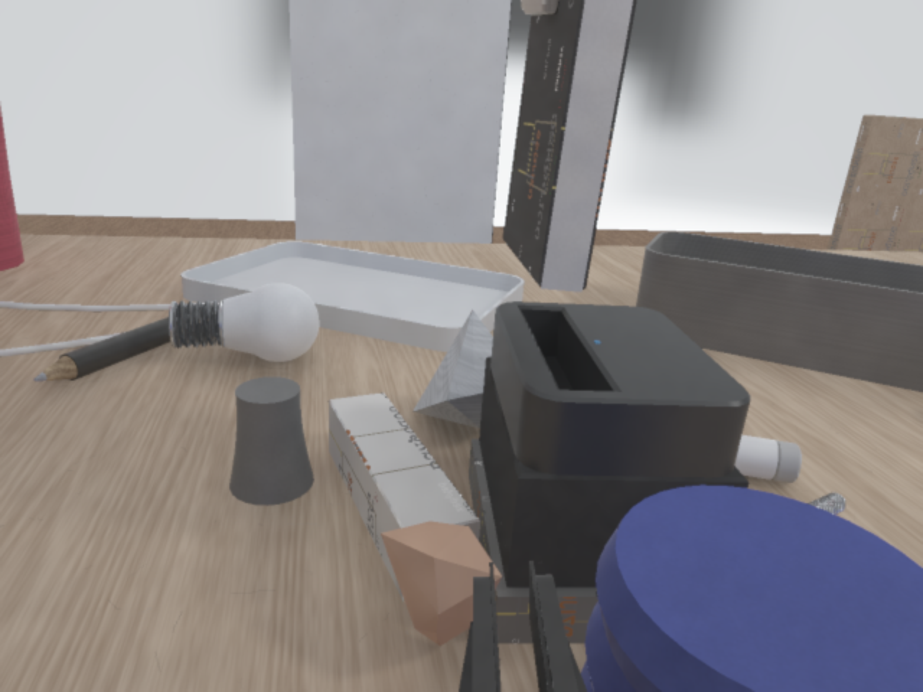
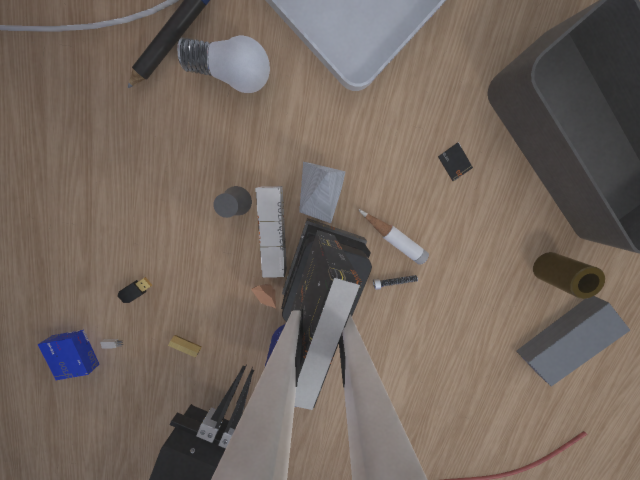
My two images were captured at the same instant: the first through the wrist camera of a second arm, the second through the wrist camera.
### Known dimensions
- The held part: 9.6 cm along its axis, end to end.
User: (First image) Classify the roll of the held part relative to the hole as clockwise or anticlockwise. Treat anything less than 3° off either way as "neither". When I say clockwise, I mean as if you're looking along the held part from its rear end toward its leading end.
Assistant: neither
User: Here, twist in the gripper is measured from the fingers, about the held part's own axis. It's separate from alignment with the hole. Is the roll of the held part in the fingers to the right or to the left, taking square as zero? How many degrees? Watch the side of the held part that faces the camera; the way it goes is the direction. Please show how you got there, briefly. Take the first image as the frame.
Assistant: Across its leading end, its midline runs from (519, 261) to (555, 265)
Square in the fingers, that would run from (521, 263) to (553, 263)
So it's rolled about 18° to the left
Answer: 18° left
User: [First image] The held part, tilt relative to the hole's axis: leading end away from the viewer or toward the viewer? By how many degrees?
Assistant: 2° toward
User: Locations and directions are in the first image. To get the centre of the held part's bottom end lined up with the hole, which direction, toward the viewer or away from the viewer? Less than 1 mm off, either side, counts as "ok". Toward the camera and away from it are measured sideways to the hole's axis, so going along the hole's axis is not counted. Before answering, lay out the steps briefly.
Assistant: The first image: leading end at (537, 263), hole at (561, 341)
The second image: leading end at (312, 272), hole at (311, 287)
Let g be the gap along the axis, d the offset away from the first image's camera, and s the offset to the right in the first image
s ≈ -10.2 mm
In the first image it looks 24.1 mm out along the axis: 0.94 g + 0.34 d + 0.01 s = 24.1
In the second image it looks -11.4 mm out along the axis: 0.41 g - 0.78 d + 0.47 s = -11.4
Solving: g = 19.1 mm, d = 18.5 mm
Answer: toward
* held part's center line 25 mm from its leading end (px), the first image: (549, 184)
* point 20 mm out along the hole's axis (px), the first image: (569, 278)
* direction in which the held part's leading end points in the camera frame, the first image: [-0.11, 0.94, 0.33]
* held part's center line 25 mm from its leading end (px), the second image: (313, 285)
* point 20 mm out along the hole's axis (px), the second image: (310, 297)
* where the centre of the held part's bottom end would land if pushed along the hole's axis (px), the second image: (312, 264)
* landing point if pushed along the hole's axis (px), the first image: (531, 319)
